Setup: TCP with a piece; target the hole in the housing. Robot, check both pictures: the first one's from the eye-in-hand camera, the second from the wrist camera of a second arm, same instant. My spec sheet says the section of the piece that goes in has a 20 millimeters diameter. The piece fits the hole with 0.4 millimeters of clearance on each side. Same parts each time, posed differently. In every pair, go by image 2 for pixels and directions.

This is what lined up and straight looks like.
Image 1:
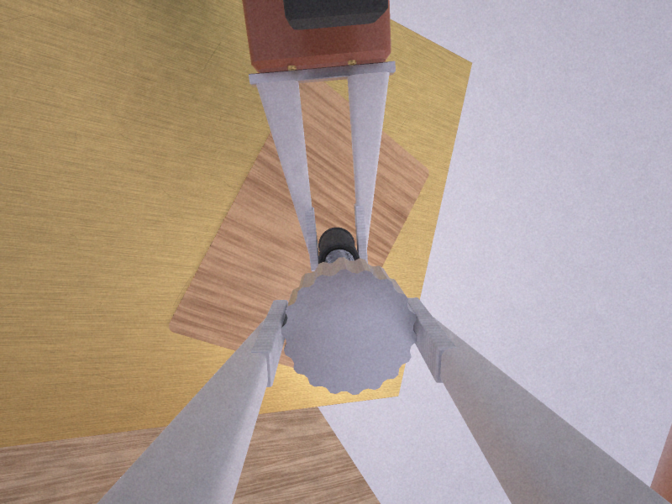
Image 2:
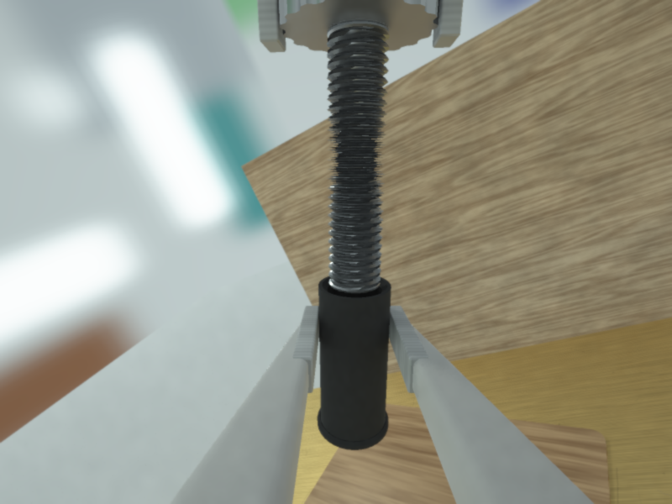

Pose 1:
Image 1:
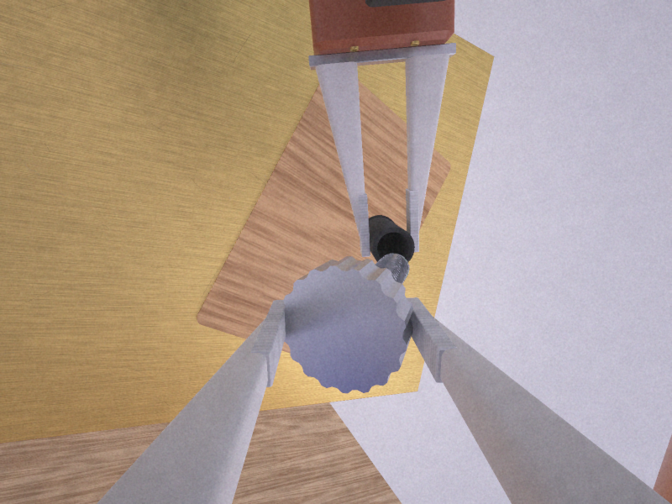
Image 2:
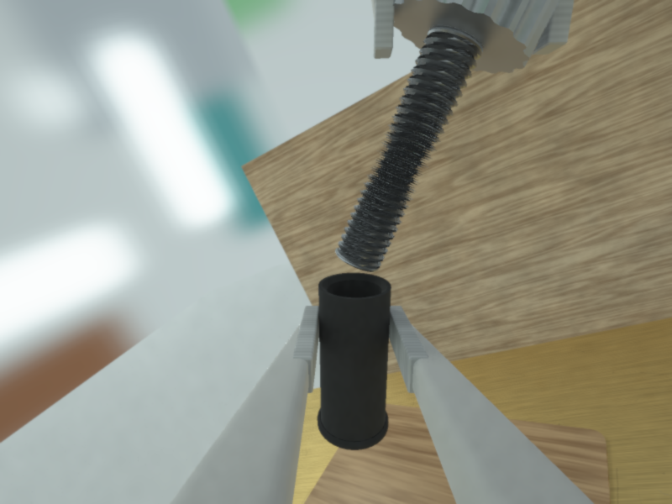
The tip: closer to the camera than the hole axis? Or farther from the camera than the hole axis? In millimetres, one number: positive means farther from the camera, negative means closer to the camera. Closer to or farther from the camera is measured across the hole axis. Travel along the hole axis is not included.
+11.4
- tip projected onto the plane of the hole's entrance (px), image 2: (356, 274)
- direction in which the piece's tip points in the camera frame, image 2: [-0.37, 0.88, 0.30]
